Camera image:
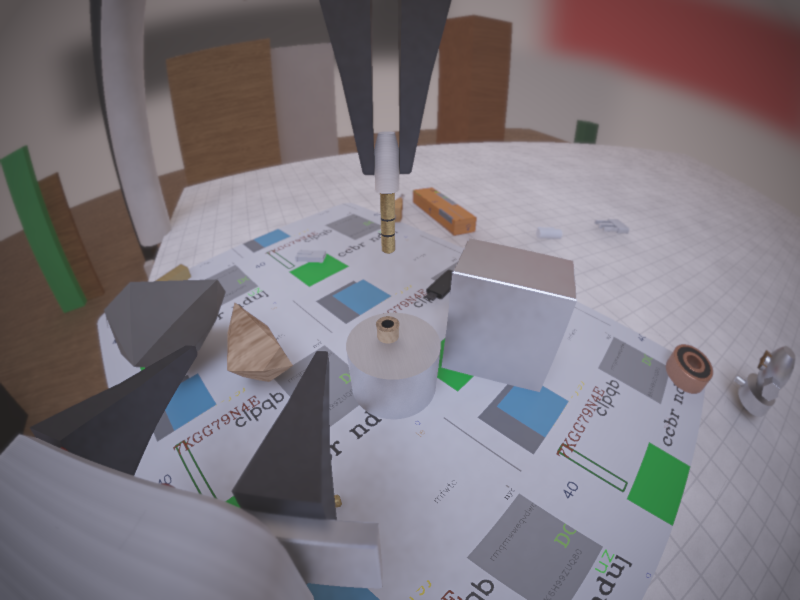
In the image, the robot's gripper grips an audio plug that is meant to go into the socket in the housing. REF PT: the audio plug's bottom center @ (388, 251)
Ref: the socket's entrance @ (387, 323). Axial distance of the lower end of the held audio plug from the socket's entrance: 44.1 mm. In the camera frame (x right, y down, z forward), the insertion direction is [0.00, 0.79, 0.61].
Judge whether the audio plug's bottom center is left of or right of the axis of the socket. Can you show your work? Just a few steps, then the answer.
Bottom at (388, 251), socket at (387, 323)
Gap along the axis ≈ 44.1 mm
Pushed straight in, it lands at (389, 323)
Its miss has a component of 2.3 px right
Scale that way ≈ 1.88 px/mm
Offset = 2.3 / 1.88 = 1.2 mm
Final answer: Right
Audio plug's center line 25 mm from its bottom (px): (387, 200)
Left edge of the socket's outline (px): (381, 324)
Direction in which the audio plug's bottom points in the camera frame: [0.00, 0.79, 0.61]
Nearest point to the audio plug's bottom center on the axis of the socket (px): (385, 251)
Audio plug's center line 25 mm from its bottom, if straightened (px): (387, 200)
